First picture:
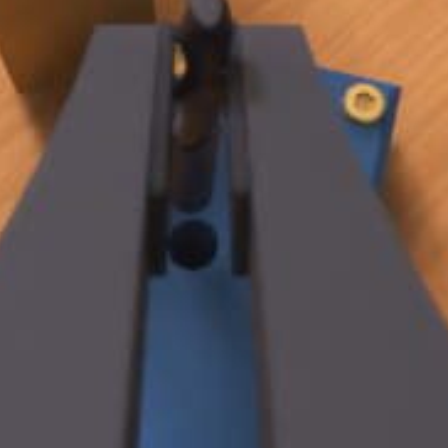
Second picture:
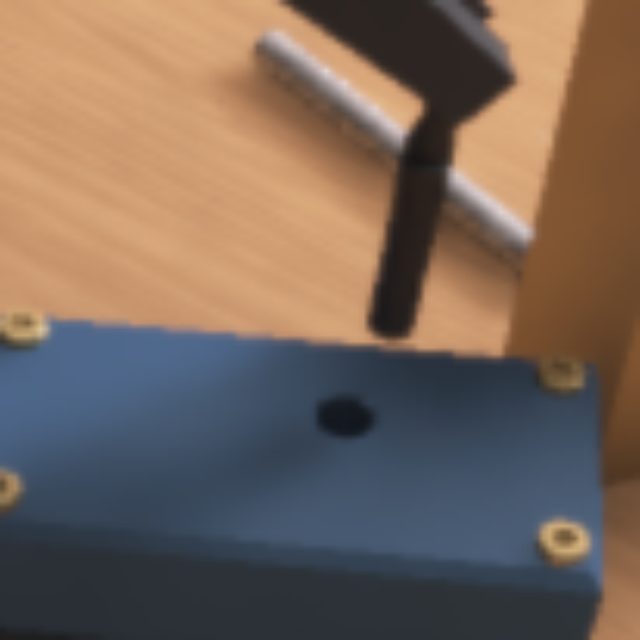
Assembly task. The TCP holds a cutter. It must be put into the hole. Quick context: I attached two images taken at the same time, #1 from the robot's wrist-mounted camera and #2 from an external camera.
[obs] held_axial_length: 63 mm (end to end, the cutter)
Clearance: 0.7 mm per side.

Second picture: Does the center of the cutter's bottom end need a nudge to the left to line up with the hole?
Yes

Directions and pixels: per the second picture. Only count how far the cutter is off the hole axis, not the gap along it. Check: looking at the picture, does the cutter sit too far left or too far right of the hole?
Too far right

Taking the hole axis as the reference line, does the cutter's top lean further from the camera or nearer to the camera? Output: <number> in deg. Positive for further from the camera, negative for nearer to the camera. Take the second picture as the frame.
-1.1

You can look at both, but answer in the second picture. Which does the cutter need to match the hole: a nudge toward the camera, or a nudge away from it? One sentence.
It needs a nudge toward the camera.

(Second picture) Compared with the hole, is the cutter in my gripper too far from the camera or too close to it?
It's too far from the camera.

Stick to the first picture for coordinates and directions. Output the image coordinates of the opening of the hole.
[192, 244]

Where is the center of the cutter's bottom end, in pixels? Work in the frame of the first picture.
[190, 193]

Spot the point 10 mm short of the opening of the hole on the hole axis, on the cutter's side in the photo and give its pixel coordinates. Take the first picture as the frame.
[192, 229]

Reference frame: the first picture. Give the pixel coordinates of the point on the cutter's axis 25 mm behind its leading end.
[193, 136]

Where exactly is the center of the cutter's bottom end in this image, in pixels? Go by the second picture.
[389, 327]

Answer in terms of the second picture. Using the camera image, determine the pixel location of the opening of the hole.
[345, 415]

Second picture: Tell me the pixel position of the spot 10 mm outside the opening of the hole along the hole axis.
[354, 360]

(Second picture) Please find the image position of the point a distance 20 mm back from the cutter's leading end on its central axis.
[416, 207]

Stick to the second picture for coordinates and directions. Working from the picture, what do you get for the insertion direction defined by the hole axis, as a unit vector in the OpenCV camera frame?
[0.01, 0.60, 0.80]

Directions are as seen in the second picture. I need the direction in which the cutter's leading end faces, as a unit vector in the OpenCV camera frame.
[-0.01, 0.58, 0.81]

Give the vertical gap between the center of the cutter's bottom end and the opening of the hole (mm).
14.9

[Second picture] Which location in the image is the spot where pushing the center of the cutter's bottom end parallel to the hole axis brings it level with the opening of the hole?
[373, 411]

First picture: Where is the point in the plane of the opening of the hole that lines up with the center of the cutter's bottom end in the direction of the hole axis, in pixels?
[190, 219]

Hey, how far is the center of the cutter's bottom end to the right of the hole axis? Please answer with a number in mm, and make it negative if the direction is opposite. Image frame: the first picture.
-0.3

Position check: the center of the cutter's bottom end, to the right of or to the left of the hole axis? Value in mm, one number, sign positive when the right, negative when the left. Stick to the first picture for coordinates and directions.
-0.3
